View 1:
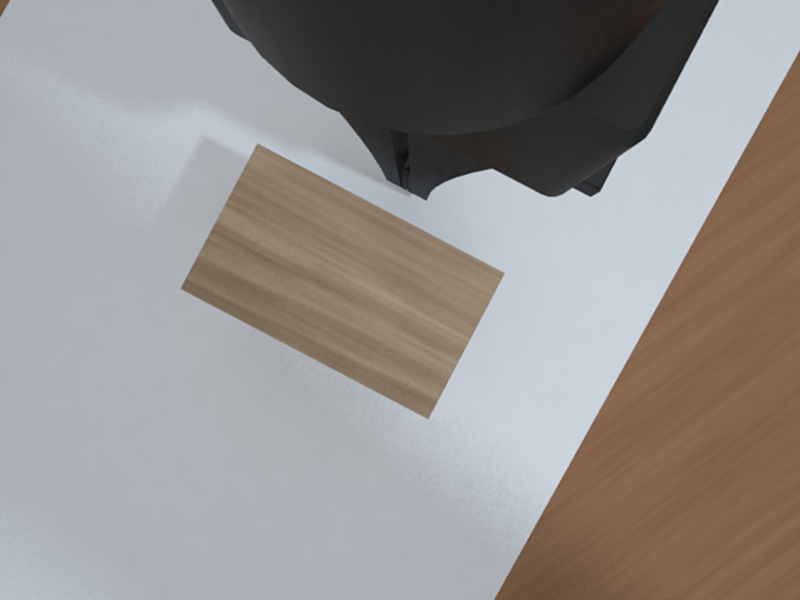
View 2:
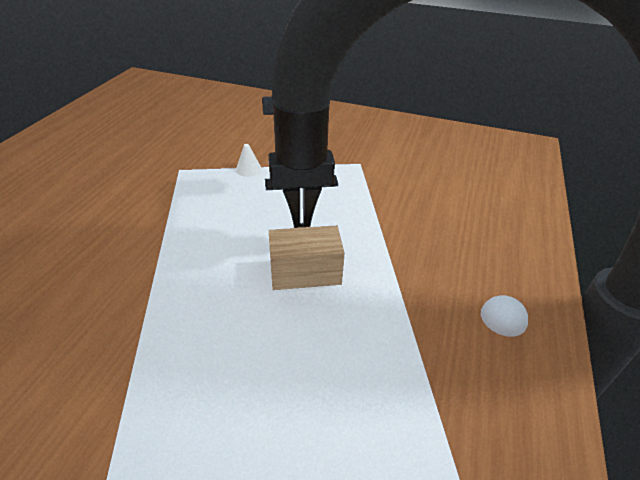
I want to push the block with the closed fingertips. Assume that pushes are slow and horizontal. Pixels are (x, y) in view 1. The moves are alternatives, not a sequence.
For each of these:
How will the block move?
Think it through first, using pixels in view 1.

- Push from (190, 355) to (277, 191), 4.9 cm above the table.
Center of mass: (351, 284)
Looking along the push, its line passes 3.6 cm left of the center of mass.
Pushing on the left turns it clockwise.
Answer: It slides, and turns clockwise by about 40° (seen from above).

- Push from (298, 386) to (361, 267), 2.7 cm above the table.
Center of mass: (351, 284)
The line of the push goes through the center of mass.
That leaves almost no lever to turn it.
Answer: It slides along with almost no turn.
